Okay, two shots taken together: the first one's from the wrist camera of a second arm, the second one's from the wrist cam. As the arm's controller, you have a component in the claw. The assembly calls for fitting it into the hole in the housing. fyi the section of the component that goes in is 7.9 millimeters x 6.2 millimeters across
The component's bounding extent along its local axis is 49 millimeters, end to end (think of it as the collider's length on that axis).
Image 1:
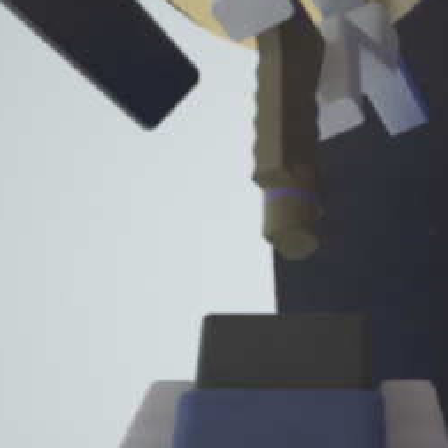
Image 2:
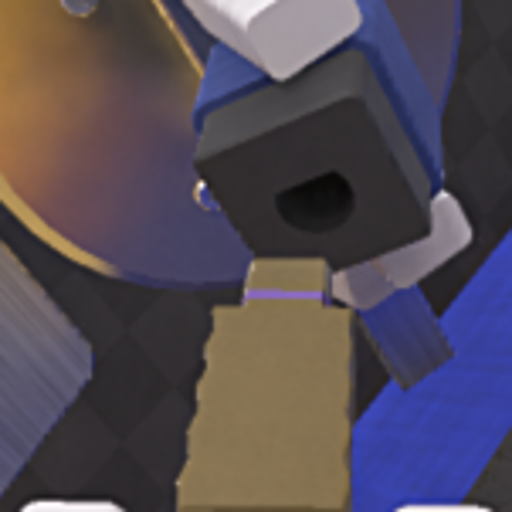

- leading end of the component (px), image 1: [289, 245]
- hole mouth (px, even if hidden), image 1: [291, 341]
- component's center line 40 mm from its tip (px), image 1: [288, 45]
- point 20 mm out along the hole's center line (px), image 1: [297, 208]
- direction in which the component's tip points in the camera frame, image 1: [0.05, 0.88, -0.48]
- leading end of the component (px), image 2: [290, 278]
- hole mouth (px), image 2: [314, 200]
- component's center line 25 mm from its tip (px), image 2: [269, 467]
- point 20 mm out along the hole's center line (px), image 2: [301, 326]
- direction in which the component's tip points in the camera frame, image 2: [0.01, -0.60, 0.80]
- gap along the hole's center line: 13 mm
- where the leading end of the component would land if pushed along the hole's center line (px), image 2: [300, 200]
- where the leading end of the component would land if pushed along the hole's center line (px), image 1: [285, 337]
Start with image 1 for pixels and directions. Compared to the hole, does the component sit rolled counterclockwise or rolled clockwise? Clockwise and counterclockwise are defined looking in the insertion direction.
clockwise
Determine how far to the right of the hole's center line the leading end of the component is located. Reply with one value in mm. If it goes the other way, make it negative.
-1
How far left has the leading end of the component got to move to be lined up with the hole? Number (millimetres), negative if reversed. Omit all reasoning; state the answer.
-1
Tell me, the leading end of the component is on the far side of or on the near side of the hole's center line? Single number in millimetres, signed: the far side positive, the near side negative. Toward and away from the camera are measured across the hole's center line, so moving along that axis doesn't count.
-1
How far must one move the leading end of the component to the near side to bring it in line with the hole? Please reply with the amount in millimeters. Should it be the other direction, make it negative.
-1
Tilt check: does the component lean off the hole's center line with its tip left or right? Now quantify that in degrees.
right, 3 deg
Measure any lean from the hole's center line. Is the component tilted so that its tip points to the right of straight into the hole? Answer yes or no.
yes
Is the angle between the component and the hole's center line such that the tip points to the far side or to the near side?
near side
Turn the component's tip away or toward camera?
away
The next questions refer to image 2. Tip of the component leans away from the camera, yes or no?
Yes
